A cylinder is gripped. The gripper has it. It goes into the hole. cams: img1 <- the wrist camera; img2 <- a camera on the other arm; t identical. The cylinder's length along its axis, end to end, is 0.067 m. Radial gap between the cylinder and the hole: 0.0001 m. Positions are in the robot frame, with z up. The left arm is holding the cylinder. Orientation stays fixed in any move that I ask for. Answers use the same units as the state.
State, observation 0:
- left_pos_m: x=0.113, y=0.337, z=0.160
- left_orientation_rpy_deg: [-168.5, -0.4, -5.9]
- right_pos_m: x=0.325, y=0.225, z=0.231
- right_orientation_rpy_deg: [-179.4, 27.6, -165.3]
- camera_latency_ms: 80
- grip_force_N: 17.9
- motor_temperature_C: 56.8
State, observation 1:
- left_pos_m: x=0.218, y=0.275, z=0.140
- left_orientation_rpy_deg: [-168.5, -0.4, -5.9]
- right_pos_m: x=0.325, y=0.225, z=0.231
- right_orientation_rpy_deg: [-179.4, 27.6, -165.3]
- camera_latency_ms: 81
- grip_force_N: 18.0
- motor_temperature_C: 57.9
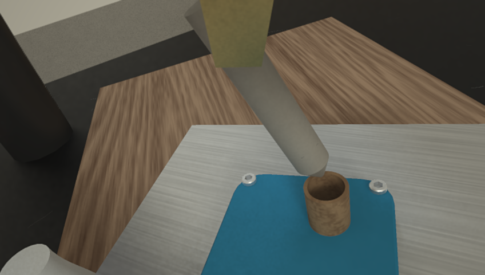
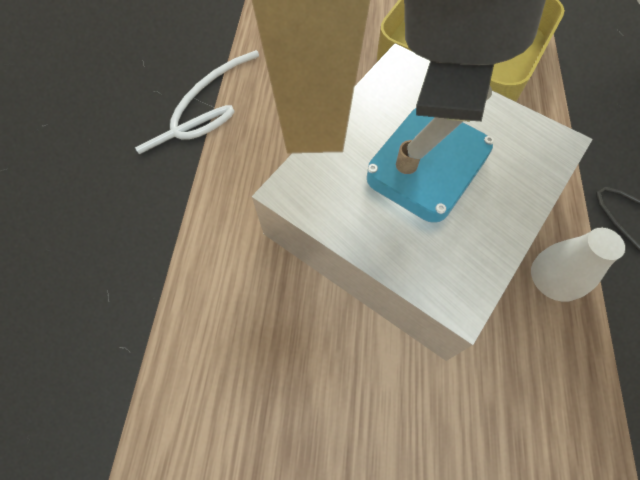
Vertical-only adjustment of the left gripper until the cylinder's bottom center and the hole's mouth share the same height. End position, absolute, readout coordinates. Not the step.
x=0.218, y=0.275, z=0.139
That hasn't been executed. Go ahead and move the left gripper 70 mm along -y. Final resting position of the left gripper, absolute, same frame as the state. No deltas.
x=0.218, y=0.205, z=0.140
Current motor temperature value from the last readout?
57.9 C
